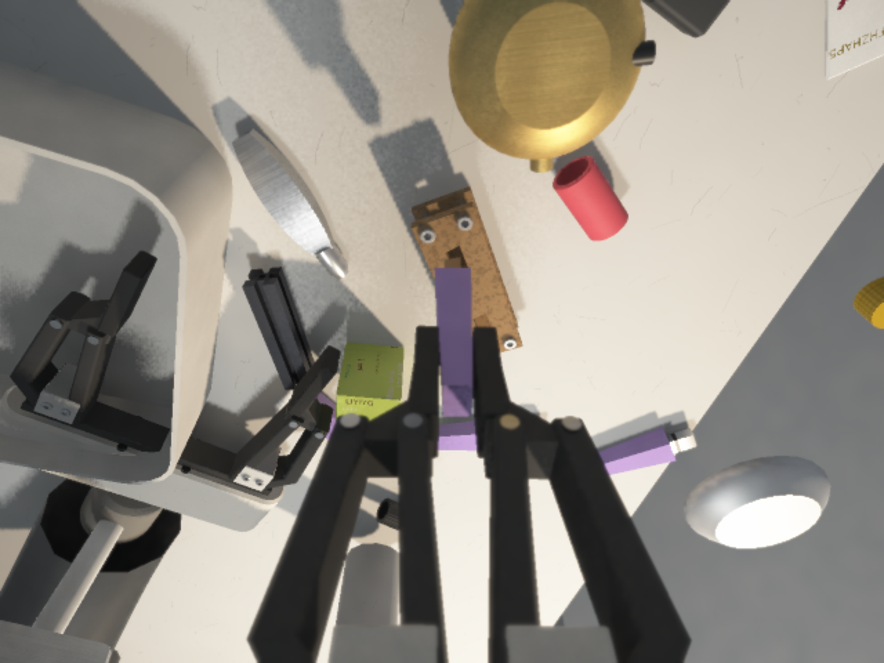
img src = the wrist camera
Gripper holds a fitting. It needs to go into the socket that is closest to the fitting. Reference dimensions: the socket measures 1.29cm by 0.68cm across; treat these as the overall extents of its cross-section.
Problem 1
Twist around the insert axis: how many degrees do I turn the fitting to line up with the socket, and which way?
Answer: 19°, counterclockwise
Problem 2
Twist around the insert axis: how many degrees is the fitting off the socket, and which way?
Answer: 19°, clockwise
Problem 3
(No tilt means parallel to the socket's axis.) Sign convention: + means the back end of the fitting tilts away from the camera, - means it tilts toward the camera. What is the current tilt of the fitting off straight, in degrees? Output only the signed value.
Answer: -3
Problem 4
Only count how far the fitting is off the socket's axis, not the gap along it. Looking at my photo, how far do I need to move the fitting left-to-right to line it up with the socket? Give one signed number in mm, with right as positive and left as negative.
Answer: +2.3 mm
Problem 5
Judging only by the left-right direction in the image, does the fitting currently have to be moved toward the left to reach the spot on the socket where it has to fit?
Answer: No
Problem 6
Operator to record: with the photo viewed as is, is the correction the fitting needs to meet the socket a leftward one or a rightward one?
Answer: Rightward
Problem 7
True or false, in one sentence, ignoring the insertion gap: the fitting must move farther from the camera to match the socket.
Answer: True, it must move farther from the camera.
